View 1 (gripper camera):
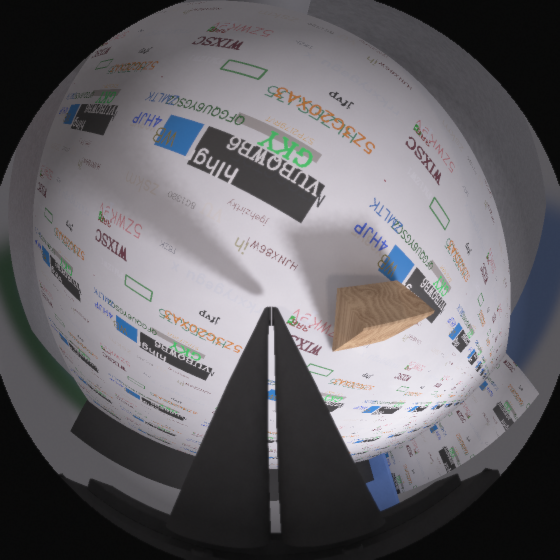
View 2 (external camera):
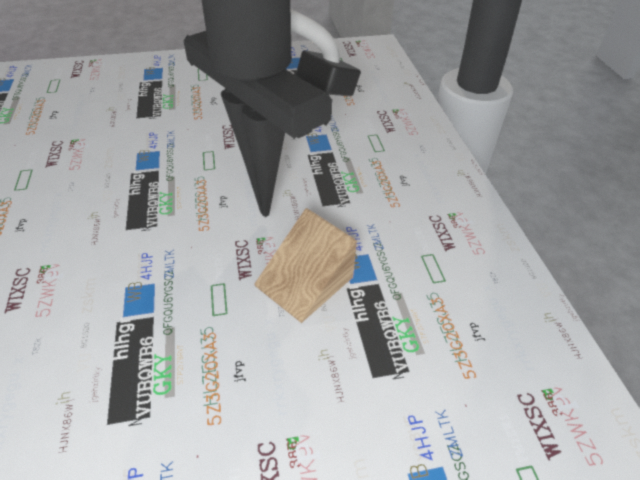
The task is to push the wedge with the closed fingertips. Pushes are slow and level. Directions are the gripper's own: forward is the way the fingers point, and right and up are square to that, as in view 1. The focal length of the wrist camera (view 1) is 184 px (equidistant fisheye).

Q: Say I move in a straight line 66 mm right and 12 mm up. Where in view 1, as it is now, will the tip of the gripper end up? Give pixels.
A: (362, 293)

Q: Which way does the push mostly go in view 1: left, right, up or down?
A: right

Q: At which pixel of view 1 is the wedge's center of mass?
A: (374, 319)

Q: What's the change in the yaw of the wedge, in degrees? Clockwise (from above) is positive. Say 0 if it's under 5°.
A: 27
